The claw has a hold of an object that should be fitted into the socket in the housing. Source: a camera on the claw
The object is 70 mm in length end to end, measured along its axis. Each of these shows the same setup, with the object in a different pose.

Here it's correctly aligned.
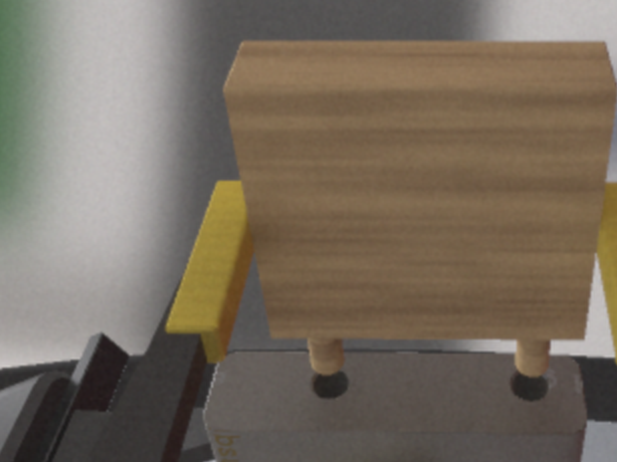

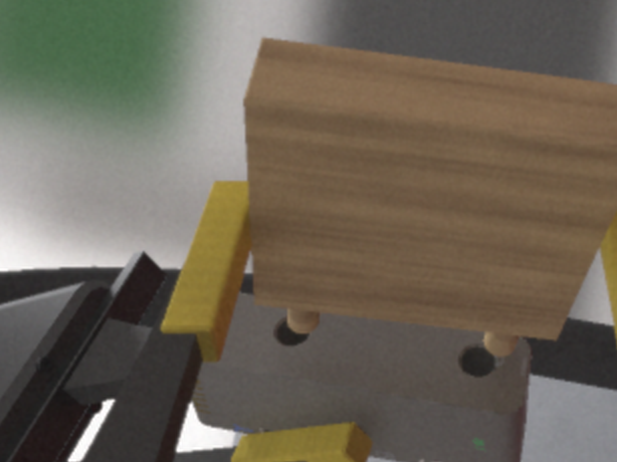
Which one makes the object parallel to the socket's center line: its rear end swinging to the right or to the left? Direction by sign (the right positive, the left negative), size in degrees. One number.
-8
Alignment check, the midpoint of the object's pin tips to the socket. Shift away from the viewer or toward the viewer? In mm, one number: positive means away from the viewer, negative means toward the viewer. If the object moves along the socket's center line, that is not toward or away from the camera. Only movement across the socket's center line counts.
1.8
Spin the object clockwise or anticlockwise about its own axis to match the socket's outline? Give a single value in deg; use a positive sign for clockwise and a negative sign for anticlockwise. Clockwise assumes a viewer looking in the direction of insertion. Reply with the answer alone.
9
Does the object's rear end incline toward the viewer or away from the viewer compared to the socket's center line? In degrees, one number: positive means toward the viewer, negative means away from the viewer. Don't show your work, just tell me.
8
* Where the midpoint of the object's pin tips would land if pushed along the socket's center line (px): (403, 350)
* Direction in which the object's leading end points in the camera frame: [-0.12, 0.68, 0.73]
